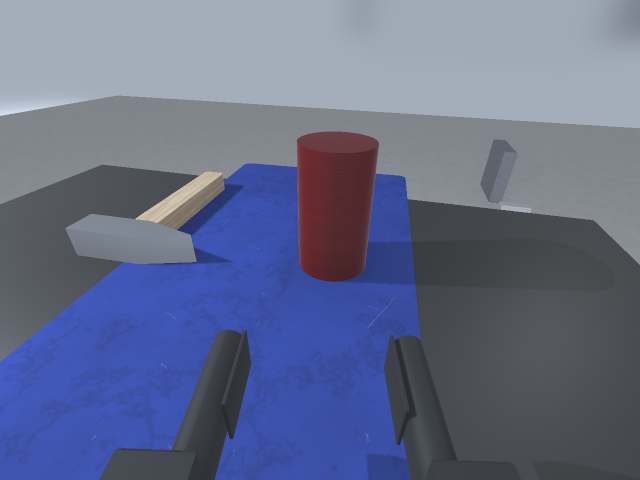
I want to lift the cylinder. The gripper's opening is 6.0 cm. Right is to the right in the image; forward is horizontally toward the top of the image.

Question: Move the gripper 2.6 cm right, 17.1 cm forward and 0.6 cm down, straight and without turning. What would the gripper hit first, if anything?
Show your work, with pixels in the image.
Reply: Path of the gripper's tip: (317, 349) to (347, 199)
Height above the table: 5.5 cm to 4.9 cm
After 13.0 cm, a finger hits the cylinder at (304, 207).
Answer: The cylinder

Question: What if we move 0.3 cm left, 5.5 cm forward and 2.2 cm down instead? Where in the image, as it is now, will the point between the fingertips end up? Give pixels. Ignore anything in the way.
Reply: (313, 300)

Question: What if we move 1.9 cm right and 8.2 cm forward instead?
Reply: (346, 247)

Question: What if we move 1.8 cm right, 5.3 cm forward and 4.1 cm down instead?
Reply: (345, 325)

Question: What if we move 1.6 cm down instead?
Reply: (317, 372)
